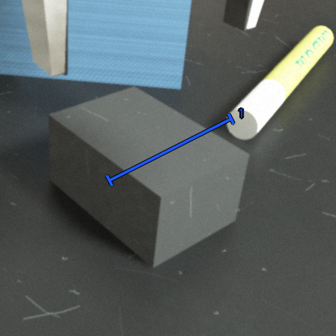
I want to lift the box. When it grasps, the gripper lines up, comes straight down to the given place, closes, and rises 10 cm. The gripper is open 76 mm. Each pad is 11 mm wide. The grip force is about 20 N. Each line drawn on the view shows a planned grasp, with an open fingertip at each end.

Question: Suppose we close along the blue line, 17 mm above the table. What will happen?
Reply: A finger hits the box on the way in.
